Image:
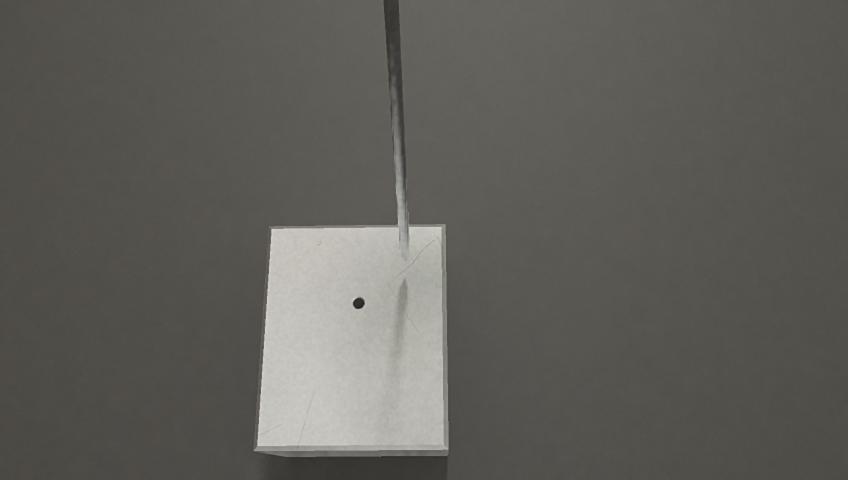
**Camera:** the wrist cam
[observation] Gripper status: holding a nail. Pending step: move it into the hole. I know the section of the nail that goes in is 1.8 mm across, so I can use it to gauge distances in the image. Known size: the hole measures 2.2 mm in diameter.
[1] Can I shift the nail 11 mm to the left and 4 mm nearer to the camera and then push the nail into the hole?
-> No. Swing the nail's tail end 6° to the left and 15° nearer to the camera, pivoting on its leading end. Then make that move, and push it straight in.
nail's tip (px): (405, 262)
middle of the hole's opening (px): (358, 303)
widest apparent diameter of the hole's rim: 12 px
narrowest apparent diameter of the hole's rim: 11 px
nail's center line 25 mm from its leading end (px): (400, 175)
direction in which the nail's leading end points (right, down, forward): [0.00, 0.56, 0.83]
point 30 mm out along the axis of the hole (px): (335, 254)
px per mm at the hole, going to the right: 5.4
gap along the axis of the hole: 2 mm
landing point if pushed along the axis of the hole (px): (406, 265)
